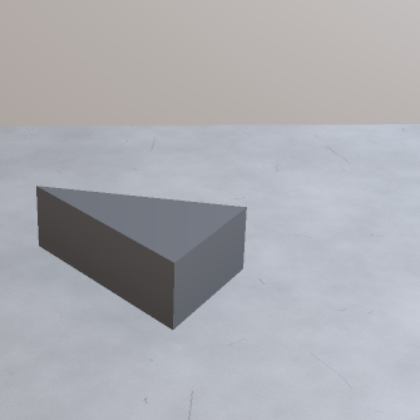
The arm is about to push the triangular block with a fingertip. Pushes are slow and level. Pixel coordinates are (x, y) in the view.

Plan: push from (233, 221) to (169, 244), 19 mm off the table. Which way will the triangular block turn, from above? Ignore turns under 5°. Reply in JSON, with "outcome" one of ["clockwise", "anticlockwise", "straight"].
{"outcome": "clockwise"}
